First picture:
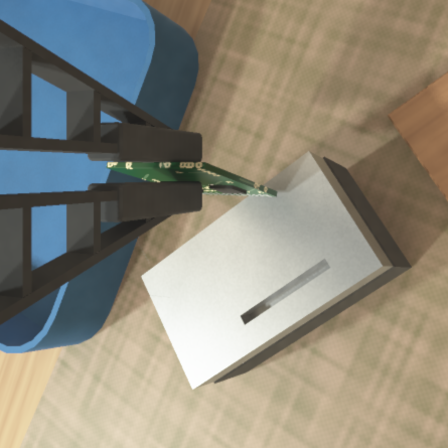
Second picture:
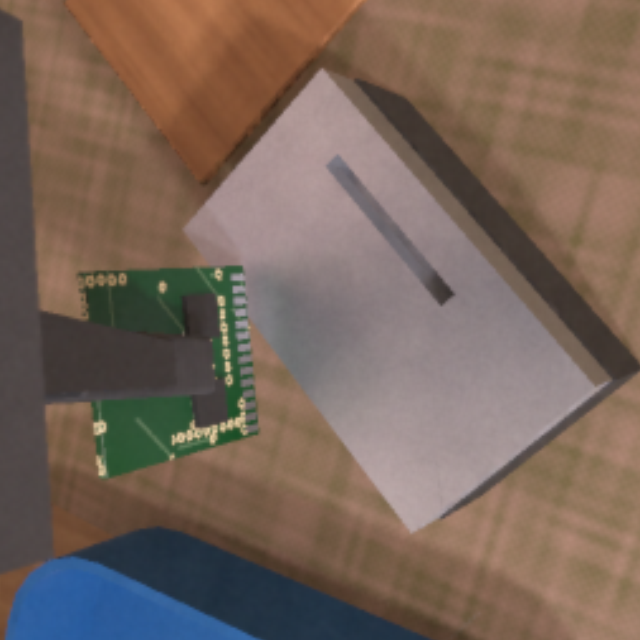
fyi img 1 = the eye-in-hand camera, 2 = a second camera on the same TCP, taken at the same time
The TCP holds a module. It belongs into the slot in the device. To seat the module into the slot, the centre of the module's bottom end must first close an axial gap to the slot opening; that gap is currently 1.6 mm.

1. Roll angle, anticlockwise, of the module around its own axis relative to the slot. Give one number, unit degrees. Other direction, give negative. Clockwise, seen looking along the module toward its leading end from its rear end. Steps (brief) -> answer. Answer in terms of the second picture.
Across its leading end, its midline runs from (240,265) to (256,433)
Matched to the slot, that would run from (201,287) to (297,416)
So it's rolled about 37° clockwise
So: -37

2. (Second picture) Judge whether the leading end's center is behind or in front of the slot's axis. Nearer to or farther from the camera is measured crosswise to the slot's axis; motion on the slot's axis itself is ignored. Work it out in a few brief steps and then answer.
The second picture: leading end at (248,350), slot at (388,228)
The first picture: leading end at (233,192), slot at (283,292)
Let g be the gap along the axis, d the offset away from the second picture's camera, and s the offset downward in the second picture
s ≈ 19.7 mm
In the second picture it looks 21.4 mm out along the axis: 0.41 g + 0.9 d - 0.14 s = 21.4
In the first picture it looks 12.4 mm out along the axis: 0.4 g - 0.22 d + 0.89 s = 12.4
Solving: g = 1.5 mm, d = 26.1 mm
So: behind

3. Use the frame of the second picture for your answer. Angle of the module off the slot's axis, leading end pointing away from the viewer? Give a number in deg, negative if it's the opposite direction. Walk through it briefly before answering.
If it were straight, the module would be seen about 32° from end-on
It's seen about 35° from end-on
Its rear end leans 35 - 32 = 3° away from the viewer, so its leading end points toward the viewer
So: -3

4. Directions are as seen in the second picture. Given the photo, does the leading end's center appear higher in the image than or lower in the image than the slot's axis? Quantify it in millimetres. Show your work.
Leading end at (248,350), slot at (388,228)
Gap along the axis ≈ 1.6 mm
Pushed straight in, it lands at (253,349)
Its miss has a component of 117.9 px toward the bottom of the picture
Scale that way ≈ 5.98 px/mm
Offset = 117.9 / 5.98 = 19.7 mm
So: lower, 19.7 mm
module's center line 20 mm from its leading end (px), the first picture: (195,180)
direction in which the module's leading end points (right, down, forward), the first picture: [0.45, 0.20, 0.87]
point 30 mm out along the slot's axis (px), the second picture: (296,218)
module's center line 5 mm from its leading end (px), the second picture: (231,353)
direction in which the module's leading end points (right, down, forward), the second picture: [0.54, -0.11, 0.83]
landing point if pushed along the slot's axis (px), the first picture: (235,193)

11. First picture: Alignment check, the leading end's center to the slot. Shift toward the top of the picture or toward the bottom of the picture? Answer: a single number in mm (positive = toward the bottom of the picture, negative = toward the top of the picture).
26.8
